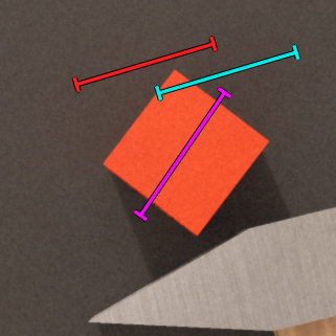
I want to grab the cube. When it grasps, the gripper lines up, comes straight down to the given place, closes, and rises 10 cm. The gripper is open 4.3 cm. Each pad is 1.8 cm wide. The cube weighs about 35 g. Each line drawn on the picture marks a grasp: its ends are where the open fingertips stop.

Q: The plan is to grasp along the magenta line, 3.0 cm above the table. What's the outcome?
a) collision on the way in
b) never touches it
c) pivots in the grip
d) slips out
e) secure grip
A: e
